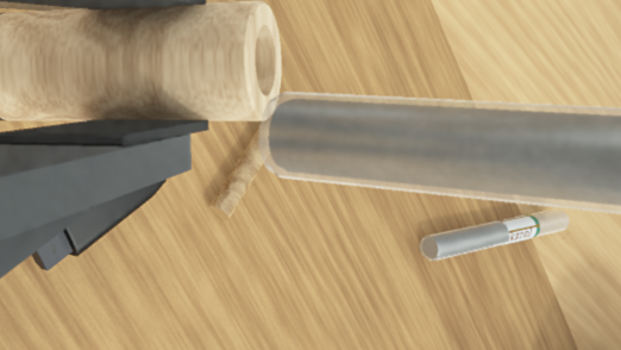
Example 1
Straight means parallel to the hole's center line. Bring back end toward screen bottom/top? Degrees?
Toward screen top, 3°
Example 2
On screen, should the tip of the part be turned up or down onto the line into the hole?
down
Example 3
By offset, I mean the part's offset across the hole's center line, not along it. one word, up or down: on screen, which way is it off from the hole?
down
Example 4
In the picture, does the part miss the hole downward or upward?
It misses downward in the picture.
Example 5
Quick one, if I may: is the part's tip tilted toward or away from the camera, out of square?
Away
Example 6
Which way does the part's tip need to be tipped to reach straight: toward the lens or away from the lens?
Toward the lens, by 13°.
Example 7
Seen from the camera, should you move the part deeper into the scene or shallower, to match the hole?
Deeper
